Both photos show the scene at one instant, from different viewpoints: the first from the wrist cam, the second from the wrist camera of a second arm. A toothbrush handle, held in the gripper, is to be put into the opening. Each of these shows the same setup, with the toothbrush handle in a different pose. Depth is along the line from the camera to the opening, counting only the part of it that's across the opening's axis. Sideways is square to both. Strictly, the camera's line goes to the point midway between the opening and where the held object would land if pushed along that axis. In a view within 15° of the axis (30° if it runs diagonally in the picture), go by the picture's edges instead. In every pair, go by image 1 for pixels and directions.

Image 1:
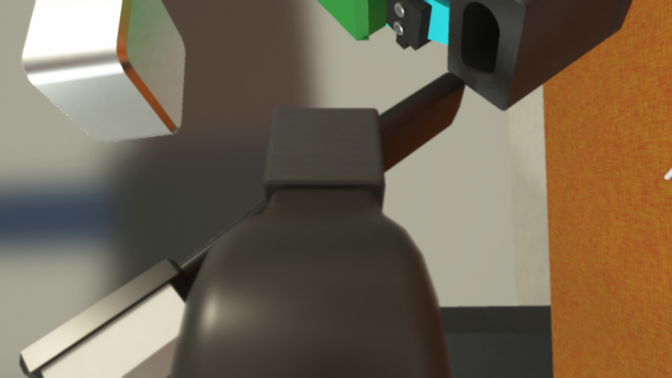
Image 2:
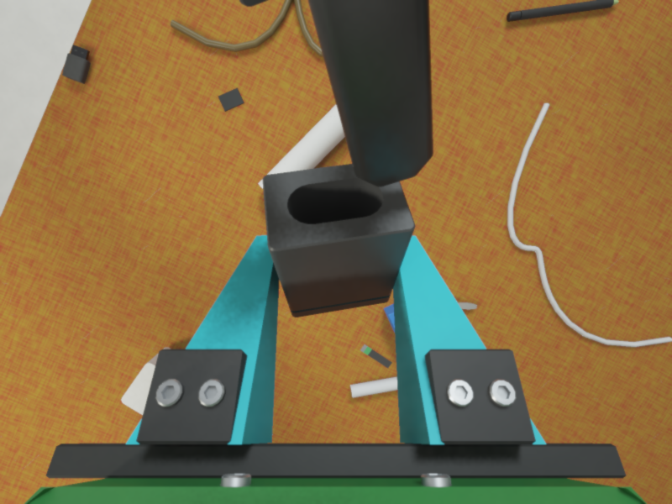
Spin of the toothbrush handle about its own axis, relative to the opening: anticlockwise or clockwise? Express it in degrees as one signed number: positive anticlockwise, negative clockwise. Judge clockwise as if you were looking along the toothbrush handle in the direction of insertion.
0
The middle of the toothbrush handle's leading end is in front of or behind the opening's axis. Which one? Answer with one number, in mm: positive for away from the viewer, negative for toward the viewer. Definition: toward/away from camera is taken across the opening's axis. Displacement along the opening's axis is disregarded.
11
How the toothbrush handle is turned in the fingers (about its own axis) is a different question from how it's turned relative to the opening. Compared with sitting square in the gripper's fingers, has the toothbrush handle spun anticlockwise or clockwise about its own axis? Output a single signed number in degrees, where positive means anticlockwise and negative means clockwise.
0
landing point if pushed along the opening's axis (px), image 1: (473, 82)

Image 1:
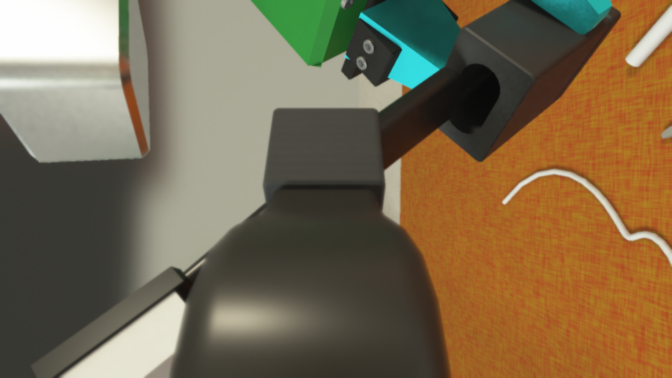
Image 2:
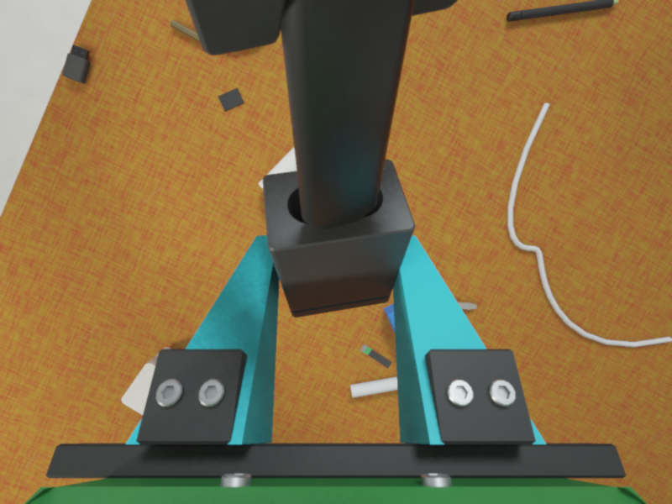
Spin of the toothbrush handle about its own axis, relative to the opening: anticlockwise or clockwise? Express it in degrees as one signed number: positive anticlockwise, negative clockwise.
11
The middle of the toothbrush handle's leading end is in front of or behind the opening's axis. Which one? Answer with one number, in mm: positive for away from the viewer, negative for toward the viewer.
2
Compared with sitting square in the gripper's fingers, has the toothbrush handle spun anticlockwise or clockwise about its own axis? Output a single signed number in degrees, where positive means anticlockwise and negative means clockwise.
0
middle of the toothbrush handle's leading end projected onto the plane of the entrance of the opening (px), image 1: (455, 87)

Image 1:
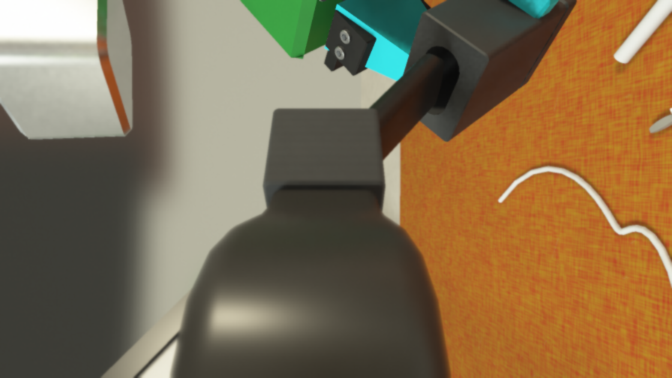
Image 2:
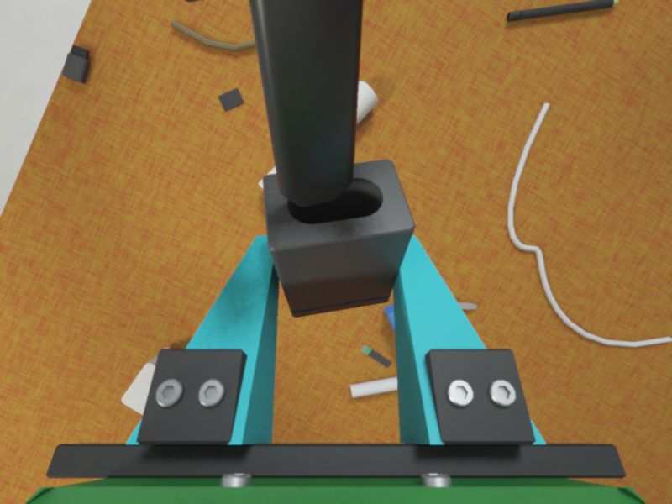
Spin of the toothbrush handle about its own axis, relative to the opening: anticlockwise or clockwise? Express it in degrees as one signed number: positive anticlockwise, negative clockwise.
10
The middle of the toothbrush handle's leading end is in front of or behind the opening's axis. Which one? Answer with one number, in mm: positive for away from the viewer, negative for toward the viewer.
-4
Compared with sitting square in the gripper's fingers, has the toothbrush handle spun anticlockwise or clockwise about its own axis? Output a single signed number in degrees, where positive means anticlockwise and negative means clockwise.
0
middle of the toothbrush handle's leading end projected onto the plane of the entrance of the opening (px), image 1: (440, 71)

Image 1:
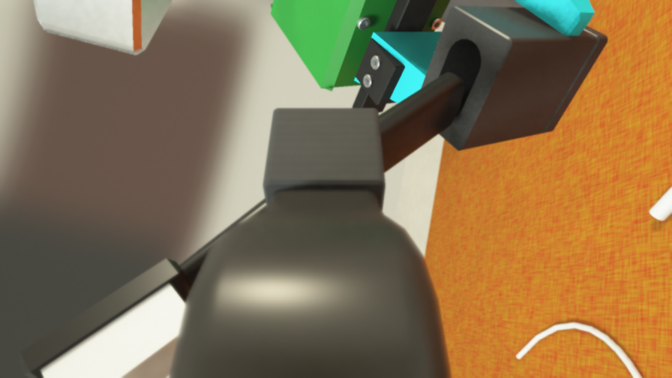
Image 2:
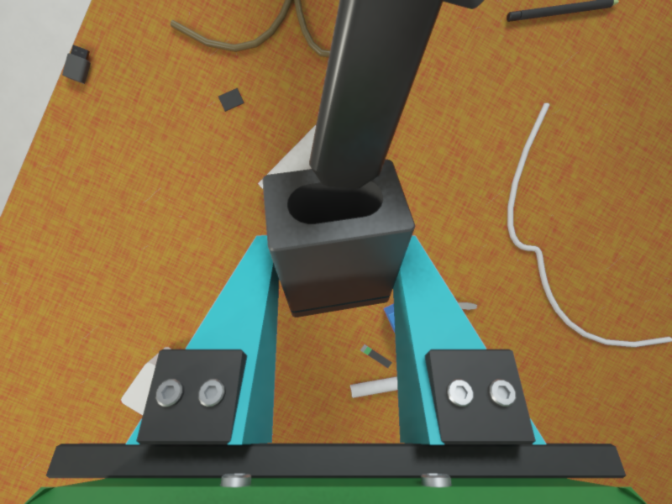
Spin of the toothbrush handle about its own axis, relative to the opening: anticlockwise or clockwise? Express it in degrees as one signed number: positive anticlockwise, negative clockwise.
0
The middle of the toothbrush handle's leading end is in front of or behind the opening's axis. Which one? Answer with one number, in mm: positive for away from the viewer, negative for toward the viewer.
-2
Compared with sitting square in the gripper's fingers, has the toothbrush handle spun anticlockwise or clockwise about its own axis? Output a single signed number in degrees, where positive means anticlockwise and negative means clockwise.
0
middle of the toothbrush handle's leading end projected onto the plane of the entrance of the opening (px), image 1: (461, 93)

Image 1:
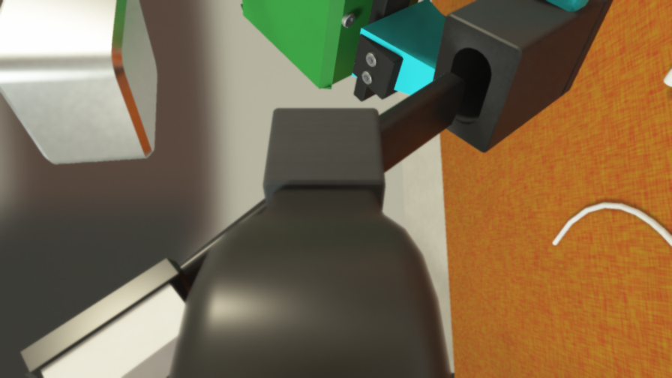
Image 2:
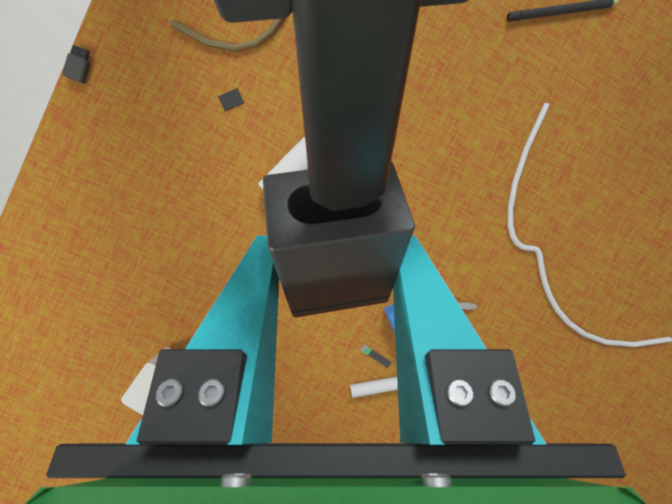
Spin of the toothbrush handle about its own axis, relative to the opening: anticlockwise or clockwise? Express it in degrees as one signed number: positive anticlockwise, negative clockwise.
0
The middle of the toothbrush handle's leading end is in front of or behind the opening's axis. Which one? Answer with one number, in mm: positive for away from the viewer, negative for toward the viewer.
3
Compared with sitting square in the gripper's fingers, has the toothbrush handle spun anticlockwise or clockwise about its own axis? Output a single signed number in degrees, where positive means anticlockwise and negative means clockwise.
0
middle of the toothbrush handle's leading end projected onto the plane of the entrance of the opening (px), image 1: (458, 92)

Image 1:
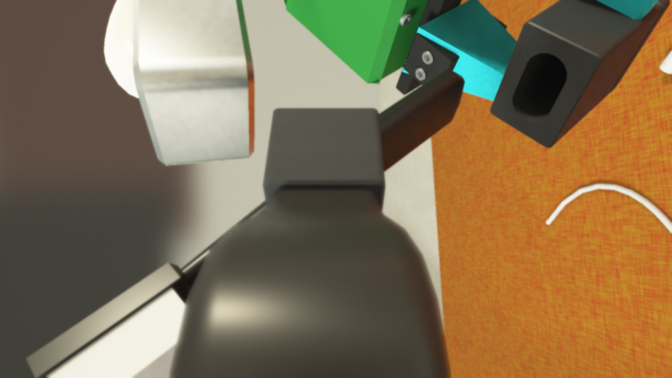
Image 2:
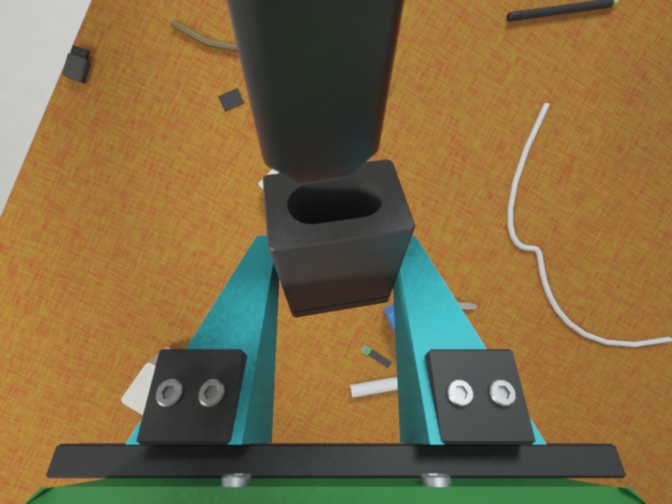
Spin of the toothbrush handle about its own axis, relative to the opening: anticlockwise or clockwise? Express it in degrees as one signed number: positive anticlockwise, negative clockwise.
3
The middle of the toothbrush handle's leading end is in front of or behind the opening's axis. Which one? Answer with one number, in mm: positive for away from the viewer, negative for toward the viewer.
2
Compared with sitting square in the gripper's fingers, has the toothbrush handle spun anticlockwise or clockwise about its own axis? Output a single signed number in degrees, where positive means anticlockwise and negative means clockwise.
0
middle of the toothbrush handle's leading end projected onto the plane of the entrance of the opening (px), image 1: (505, 57)
